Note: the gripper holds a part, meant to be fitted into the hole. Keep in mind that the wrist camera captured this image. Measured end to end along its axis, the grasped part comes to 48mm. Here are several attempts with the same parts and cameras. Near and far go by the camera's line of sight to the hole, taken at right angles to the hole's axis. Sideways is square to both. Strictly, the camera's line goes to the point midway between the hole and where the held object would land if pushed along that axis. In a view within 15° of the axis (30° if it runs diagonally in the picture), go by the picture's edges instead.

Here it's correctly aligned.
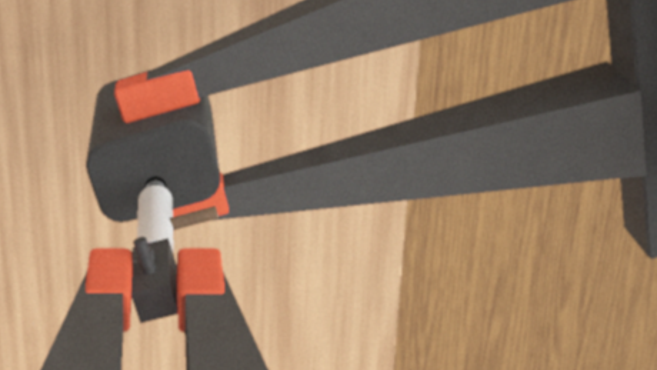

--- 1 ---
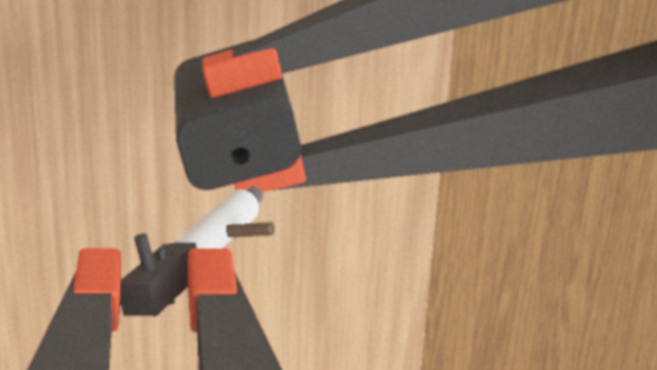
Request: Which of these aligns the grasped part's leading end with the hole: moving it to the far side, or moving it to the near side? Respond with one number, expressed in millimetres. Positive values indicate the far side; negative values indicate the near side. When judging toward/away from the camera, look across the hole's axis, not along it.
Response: 2.9

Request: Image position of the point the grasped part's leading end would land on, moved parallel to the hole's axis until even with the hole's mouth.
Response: (245, 142)

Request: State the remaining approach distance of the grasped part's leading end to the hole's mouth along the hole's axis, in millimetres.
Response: 27.5 mm

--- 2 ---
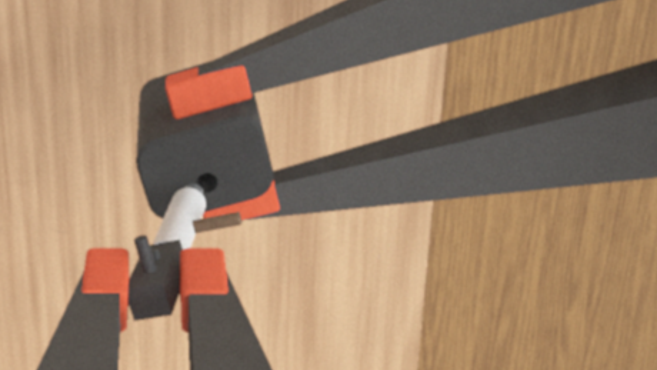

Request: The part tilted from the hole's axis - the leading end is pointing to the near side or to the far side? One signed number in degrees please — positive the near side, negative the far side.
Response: -2

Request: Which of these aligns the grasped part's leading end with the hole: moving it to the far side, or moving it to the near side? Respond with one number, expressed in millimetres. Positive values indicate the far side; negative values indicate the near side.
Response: -1.5

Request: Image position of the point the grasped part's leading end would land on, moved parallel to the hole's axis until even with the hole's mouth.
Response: (193, 191)

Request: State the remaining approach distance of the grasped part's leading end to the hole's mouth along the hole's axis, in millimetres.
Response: 0.7 mm

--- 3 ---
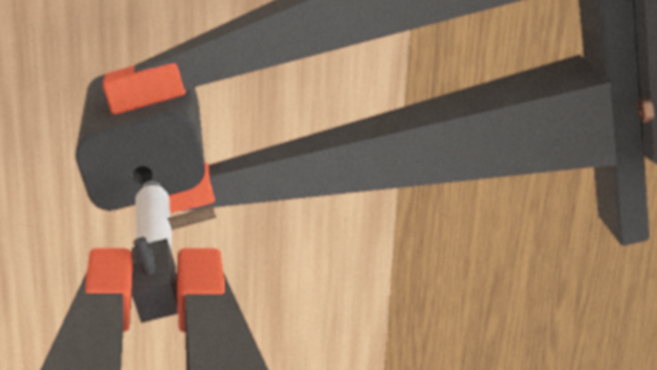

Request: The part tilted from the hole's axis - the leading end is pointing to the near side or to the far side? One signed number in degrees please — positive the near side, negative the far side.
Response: 0

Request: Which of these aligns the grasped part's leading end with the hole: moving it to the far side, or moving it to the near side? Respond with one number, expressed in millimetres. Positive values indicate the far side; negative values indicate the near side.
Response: 0.7

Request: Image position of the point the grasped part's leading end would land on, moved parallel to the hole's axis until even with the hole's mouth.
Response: (152, 172)

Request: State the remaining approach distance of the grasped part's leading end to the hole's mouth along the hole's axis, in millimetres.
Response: 9.3 mm

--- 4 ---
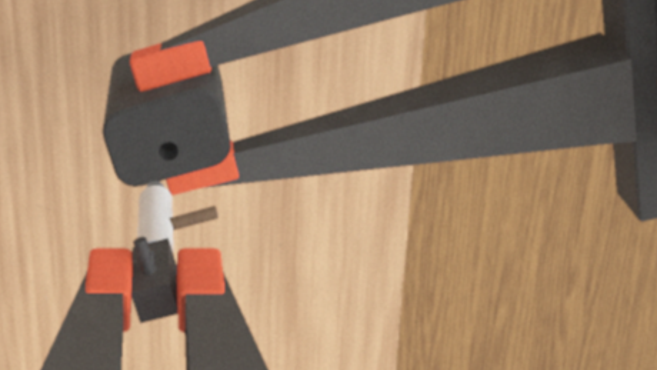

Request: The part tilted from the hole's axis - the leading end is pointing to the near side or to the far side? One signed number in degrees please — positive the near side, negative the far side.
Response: 0

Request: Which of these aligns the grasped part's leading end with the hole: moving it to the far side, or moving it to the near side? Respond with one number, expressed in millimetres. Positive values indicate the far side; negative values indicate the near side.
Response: -1.8

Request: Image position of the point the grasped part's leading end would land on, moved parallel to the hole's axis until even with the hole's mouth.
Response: (156, 159)

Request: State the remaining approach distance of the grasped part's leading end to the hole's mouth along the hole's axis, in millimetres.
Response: 16.5 mm

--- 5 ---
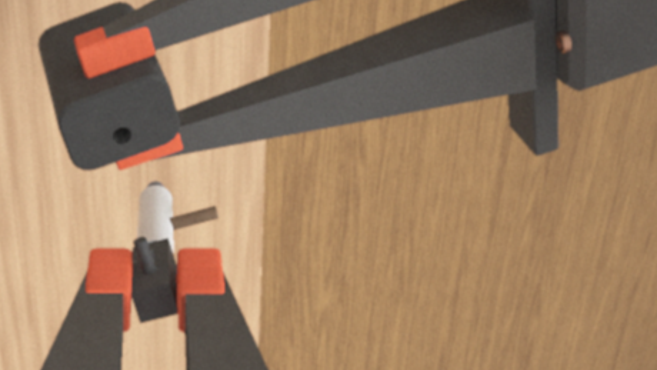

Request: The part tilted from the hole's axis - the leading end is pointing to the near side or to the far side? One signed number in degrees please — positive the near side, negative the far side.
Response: -12

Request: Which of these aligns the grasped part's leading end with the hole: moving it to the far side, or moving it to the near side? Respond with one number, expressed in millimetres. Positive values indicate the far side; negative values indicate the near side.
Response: 0.6

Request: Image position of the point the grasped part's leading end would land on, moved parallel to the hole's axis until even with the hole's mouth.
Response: (133, 128)

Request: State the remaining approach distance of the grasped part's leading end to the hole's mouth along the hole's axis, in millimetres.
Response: 25.8 mm

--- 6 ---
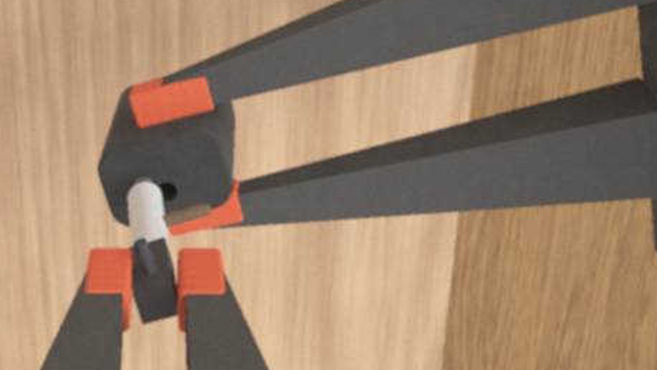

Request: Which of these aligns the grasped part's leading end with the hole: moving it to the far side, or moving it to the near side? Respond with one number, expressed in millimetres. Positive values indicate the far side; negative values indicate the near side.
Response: 1.1

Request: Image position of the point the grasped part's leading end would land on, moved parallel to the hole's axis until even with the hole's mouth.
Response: (143, 182)

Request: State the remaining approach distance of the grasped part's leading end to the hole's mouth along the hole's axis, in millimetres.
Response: 1.4 mm

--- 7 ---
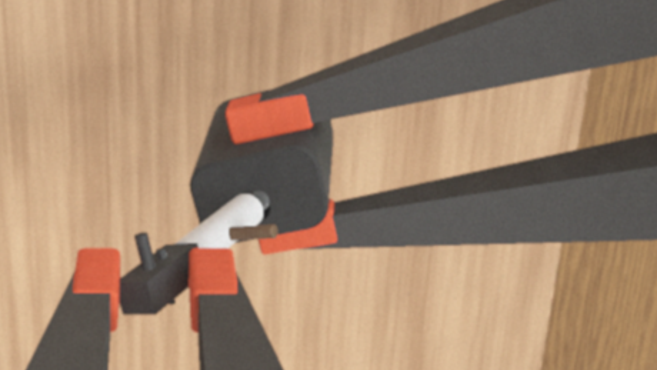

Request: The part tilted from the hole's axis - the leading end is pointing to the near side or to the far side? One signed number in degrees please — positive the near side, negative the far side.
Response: 3

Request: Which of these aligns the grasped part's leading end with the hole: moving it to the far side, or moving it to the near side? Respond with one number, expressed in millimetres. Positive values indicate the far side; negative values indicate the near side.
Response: 3.2

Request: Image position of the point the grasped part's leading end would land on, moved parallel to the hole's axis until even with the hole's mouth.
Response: (261, 195)

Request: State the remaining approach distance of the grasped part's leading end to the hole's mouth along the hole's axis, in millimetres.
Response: 2.1 mm
